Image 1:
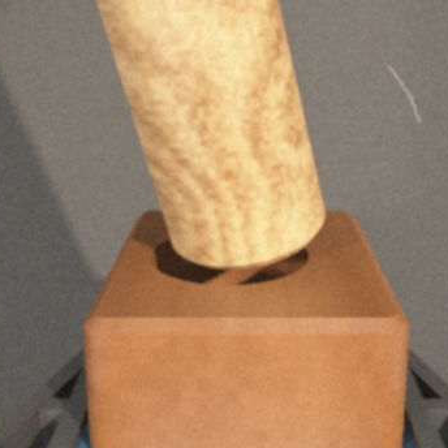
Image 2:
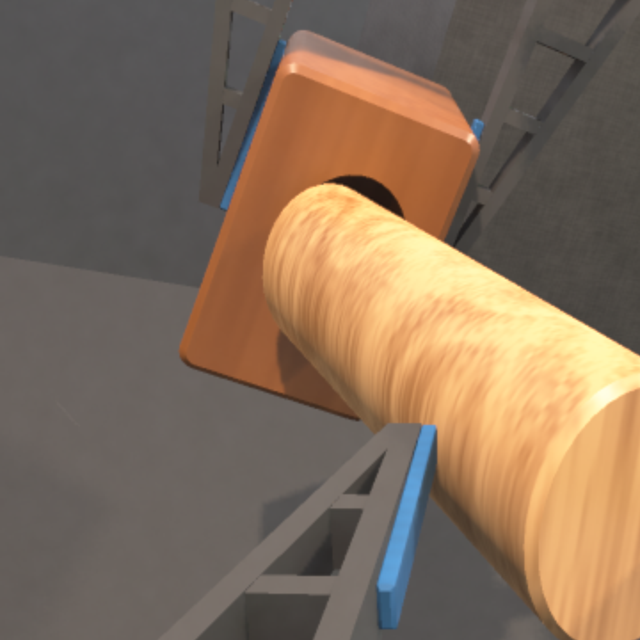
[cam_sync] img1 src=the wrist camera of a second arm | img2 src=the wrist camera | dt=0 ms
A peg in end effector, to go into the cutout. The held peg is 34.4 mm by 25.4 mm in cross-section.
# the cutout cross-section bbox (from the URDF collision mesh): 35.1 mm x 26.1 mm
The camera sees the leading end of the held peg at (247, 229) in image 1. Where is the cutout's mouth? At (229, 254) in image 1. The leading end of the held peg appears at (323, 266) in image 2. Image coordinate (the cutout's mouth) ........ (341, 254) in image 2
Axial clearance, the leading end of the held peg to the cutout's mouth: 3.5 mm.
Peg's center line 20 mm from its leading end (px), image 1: (217, 113)
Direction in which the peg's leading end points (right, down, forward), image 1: [0.24, 0.86, 0.45]
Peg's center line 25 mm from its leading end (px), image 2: (358, 295)
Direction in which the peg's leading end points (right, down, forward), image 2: [-0.42, -0.28, 0.86]
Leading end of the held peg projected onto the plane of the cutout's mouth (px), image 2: (323, 261)
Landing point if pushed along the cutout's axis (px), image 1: (247, 249)

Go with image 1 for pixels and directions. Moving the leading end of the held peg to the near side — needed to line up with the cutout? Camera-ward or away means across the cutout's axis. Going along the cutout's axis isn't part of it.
Yes

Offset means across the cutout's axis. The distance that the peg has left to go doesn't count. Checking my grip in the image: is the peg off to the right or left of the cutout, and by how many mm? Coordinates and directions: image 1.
Right, 3.1 mm

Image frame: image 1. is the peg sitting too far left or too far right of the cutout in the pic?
too far right

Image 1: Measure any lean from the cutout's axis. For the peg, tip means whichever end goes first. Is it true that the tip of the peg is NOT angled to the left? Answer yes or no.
yes

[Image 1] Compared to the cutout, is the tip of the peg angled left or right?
Right.

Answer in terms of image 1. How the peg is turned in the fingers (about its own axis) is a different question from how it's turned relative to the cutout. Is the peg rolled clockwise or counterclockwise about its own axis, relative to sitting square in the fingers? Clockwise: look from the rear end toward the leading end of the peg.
Clockwise

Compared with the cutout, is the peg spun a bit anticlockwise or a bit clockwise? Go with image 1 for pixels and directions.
anticlockwise

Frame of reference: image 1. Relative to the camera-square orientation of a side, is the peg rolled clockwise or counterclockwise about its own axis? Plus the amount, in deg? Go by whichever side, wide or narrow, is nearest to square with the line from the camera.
Counterclockwise, 9.1°

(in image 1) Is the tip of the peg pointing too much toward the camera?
No

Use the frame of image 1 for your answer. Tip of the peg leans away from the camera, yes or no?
Yes
